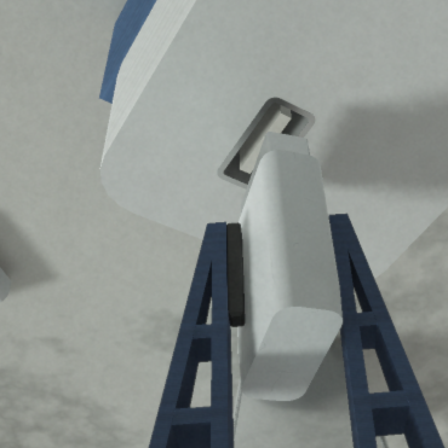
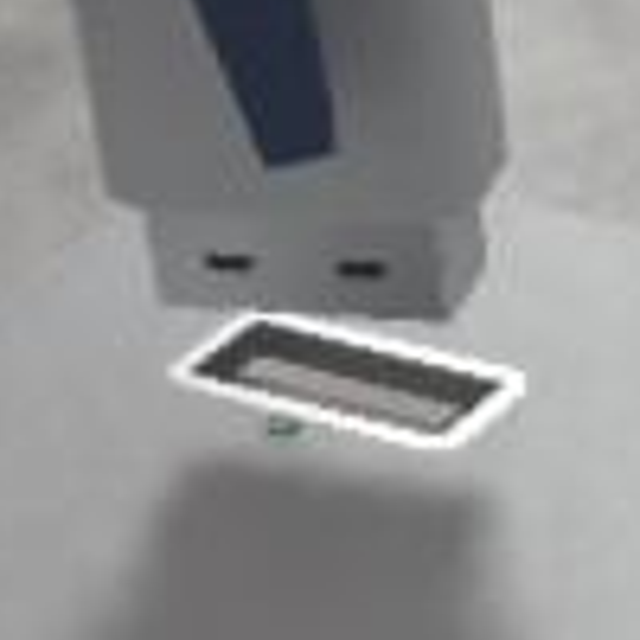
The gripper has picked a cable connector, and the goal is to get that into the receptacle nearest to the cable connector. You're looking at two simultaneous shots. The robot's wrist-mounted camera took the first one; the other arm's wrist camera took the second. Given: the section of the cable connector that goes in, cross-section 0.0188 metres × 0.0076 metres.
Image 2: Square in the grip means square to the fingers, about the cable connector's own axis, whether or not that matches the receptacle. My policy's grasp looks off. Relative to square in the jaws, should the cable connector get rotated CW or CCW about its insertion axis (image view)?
CCW

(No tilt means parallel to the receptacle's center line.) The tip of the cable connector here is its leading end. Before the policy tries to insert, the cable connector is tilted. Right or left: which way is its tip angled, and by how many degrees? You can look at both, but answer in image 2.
Right, 2.4 degrees

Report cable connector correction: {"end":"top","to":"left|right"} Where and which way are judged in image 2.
{"end":"top","to":"right"}

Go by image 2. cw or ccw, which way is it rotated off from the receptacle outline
ccw

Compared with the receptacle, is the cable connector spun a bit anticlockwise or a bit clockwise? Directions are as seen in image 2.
anticlockwise

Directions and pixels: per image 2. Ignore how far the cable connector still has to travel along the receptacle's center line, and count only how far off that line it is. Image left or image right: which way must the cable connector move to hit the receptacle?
Image right

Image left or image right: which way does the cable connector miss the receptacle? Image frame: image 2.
Image left

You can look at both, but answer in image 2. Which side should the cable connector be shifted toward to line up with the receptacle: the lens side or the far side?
the far side

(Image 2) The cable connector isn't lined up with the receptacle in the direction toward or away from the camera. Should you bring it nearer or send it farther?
Farther

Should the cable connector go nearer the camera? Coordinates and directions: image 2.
No
